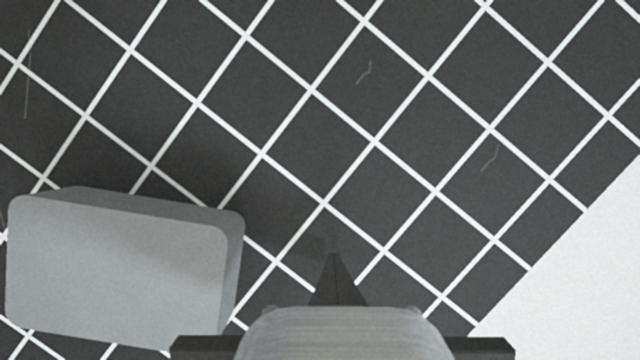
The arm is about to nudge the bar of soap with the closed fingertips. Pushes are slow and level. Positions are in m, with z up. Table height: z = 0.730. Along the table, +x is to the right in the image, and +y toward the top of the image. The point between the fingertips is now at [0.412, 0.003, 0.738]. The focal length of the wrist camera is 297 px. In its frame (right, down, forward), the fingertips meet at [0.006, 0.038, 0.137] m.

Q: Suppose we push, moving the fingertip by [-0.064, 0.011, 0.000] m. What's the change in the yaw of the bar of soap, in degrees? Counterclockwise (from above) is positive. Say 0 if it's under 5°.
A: 11

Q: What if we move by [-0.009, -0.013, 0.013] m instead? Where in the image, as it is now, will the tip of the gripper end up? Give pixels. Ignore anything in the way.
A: [313, 304]

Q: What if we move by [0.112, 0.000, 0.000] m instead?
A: [579, 264]

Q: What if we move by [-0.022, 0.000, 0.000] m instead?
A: [285, 262]
